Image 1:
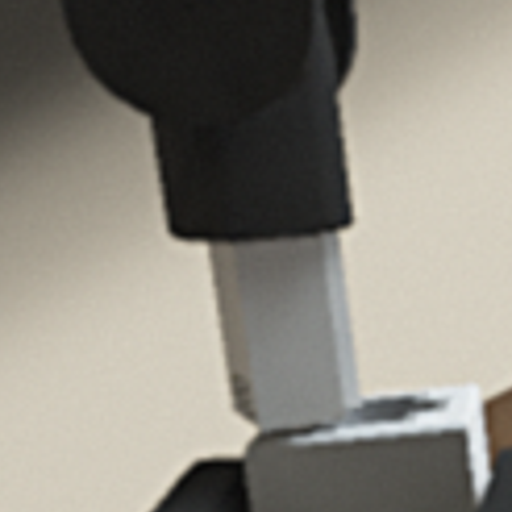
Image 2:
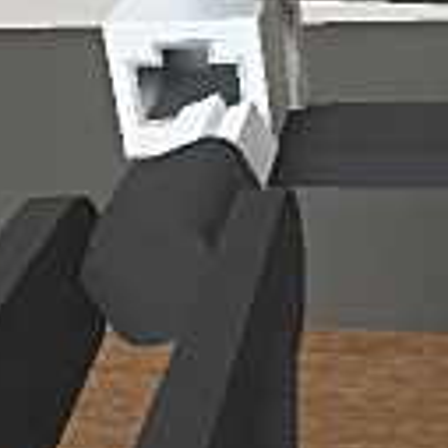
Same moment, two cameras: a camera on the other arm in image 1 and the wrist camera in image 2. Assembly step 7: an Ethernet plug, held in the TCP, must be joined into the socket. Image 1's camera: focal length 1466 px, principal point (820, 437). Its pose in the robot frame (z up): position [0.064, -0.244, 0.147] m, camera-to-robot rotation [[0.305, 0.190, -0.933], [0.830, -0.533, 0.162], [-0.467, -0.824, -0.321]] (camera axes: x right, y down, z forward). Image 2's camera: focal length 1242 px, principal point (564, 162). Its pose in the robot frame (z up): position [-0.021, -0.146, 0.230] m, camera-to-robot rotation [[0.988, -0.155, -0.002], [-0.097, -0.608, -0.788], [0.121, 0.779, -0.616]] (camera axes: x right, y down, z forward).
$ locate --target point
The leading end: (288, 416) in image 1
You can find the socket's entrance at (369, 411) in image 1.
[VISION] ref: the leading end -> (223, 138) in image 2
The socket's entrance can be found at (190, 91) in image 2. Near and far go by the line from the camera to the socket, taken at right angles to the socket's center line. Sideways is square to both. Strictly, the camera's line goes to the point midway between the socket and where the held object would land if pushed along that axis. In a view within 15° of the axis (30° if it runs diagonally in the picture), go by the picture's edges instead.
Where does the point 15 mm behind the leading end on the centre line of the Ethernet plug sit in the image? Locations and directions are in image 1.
(261, 234)
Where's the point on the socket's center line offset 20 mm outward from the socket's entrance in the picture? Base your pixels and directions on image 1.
(338, 174)
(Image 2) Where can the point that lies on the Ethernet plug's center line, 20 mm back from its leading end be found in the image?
(189, 217)
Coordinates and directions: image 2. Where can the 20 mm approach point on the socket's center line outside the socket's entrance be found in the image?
(151, 164)
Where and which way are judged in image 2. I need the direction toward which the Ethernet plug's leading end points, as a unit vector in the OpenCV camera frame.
[-0.07, -0.44, 0.90]
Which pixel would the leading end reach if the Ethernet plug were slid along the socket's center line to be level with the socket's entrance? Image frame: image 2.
(224, 136)
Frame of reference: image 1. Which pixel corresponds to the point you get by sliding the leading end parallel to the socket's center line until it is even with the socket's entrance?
(289, 426)
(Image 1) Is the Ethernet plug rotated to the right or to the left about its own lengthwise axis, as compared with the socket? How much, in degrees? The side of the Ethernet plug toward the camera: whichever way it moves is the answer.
21 degrees right
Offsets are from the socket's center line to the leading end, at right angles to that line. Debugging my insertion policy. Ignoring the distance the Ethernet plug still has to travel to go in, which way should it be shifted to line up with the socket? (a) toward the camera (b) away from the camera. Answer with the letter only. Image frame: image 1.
b
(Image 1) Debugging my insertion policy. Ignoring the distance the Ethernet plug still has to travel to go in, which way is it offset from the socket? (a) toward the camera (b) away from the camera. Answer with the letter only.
a
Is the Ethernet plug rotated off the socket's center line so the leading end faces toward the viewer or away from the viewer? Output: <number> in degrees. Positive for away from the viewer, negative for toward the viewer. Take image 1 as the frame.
0
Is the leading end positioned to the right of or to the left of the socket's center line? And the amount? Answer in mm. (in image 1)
6.5 mm left
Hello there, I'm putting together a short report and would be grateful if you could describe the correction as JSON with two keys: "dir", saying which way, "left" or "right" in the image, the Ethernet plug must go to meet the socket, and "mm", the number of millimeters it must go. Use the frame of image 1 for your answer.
{"dir": "right", "mm": 6.5}
